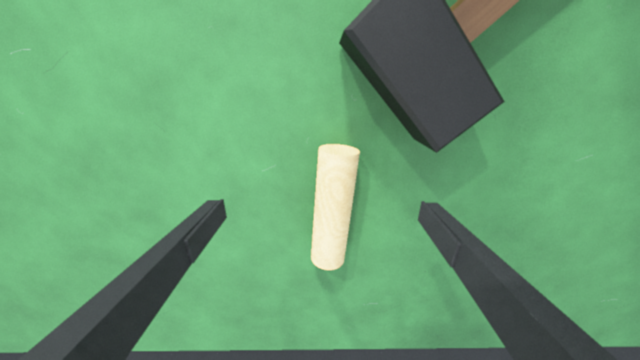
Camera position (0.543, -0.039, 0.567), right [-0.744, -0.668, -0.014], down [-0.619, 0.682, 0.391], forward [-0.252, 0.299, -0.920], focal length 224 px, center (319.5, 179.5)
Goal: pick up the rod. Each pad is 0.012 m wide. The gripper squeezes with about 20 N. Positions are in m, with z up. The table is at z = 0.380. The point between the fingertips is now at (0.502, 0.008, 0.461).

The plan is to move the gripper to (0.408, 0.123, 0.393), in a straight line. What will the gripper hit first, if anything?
Nothing

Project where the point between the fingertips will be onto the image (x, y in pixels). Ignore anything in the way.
(315, 296)

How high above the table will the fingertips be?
0.013 m
